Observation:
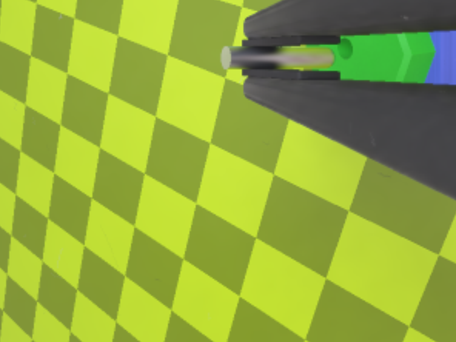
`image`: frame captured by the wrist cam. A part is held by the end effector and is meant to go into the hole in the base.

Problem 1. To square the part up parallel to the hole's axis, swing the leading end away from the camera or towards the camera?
away
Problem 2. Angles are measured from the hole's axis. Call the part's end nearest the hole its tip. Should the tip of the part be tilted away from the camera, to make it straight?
Yes
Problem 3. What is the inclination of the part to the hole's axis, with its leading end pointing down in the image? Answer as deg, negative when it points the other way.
6
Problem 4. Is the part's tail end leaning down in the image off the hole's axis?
no
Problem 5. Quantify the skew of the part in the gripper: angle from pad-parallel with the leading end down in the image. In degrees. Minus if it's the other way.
0
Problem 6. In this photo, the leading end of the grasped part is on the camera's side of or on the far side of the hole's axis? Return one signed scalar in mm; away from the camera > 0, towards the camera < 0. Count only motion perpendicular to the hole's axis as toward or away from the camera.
-11.8
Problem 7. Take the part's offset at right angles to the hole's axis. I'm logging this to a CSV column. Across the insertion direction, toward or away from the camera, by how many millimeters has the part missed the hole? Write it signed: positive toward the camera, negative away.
11.8
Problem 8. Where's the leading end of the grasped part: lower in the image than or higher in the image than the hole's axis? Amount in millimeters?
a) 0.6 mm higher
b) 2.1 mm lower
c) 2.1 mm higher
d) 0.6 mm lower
b
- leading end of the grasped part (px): [333, 57]
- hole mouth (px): [345, 48]
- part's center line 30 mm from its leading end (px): [227, 57]
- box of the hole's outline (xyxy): [337, 38, 352, 59]
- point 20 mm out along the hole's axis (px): [287, 55]
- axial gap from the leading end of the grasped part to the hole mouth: 14.6 mm
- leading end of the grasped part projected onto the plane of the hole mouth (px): [376, 52]
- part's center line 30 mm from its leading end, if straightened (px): [231, 70]
